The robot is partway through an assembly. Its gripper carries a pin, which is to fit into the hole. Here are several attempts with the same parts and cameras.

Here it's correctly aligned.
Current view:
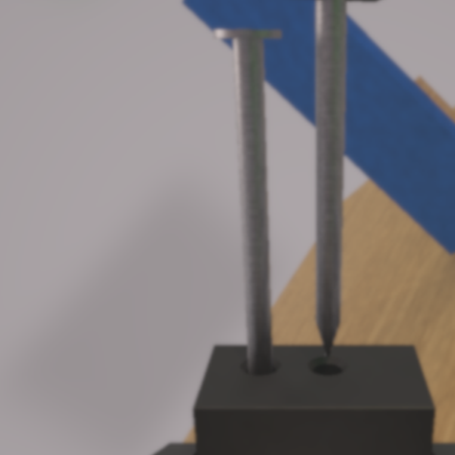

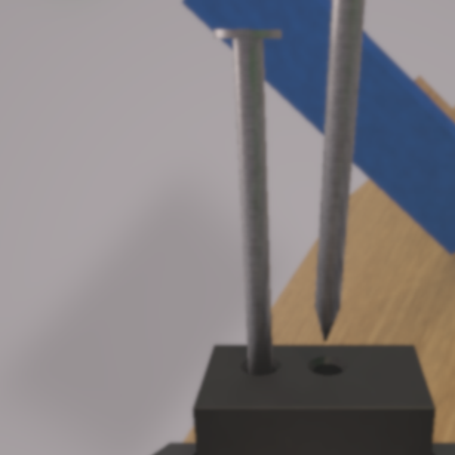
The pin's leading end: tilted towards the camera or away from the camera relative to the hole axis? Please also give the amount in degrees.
4° away

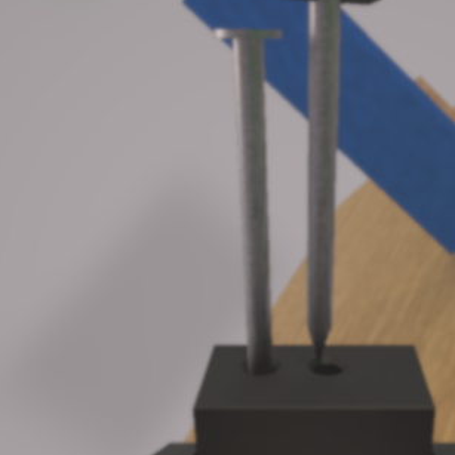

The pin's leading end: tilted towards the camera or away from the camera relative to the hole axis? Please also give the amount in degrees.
1° towards

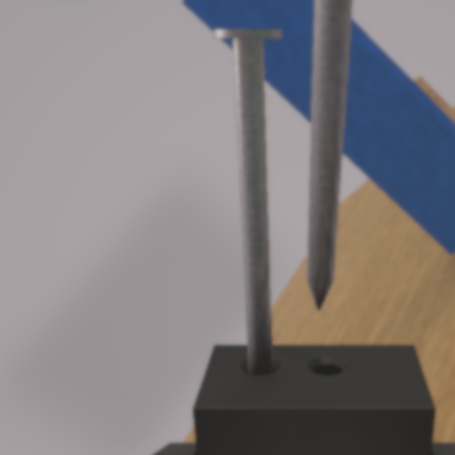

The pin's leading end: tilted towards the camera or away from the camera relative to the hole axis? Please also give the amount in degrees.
19° away
